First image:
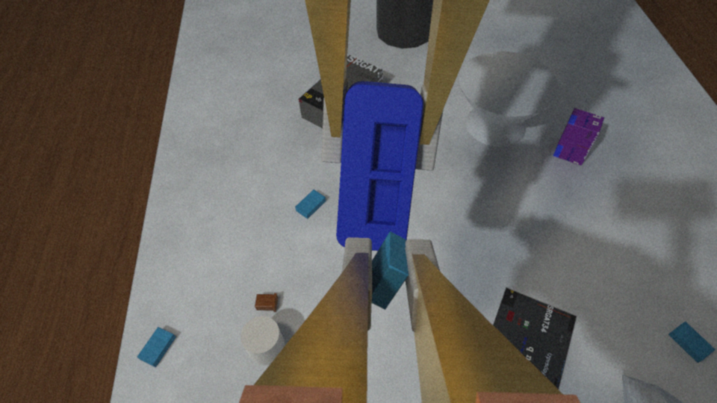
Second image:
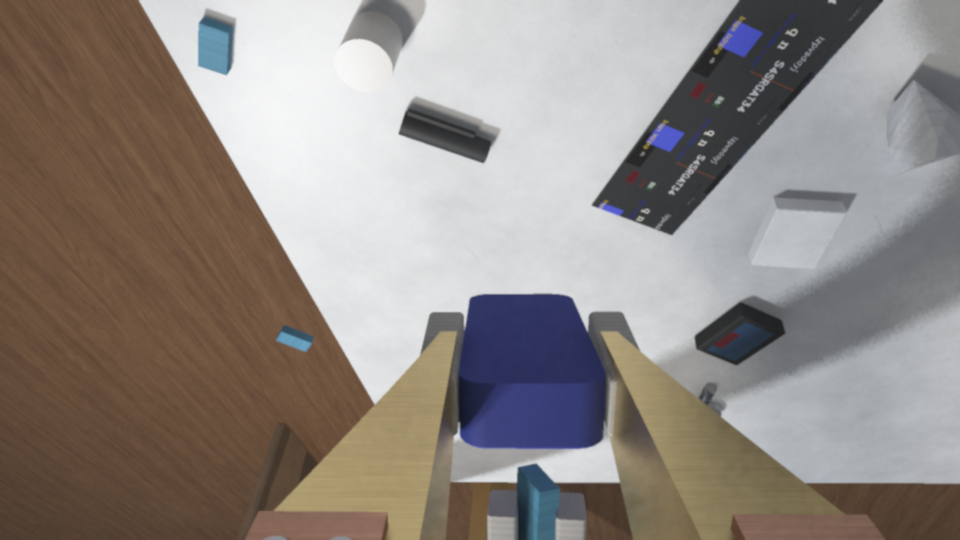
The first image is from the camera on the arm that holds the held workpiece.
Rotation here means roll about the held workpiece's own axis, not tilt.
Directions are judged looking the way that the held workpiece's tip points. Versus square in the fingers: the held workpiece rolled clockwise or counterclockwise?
clockwise

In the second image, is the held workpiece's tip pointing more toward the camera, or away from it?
toward
